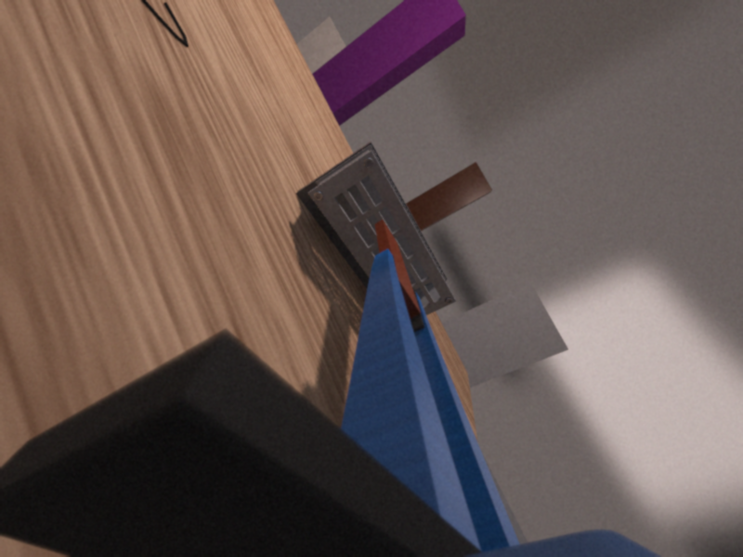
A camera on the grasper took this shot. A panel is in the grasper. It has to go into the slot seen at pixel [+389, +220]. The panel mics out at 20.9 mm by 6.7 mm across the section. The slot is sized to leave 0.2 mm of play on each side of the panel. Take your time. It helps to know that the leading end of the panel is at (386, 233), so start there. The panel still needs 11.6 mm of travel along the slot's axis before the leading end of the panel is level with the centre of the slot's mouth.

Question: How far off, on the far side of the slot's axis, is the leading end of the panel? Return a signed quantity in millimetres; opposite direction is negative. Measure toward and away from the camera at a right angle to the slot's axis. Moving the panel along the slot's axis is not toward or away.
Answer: 4.7

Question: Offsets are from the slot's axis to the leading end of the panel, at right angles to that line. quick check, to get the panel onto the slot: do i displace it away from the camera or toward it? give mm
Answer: toward the camera, 4.7 mm

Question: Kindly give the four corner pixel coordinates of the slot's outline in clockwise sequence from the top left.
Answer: (378, 211), (386, 206), (400, 229), (392, 234)

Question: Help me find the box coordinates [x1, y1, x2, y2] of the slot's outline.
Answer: [378, 206, 400, 234]

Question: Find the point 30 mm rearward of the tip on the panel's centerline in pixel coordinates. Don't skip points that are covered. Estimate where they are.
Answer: (390, 249)

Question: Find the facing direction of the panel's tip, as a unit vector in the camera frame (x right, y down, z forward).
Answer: [-0.04, -0.48, 0.88]

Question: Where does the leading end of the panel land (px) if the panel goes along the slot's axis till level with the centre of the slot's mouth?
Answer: (385, 227)
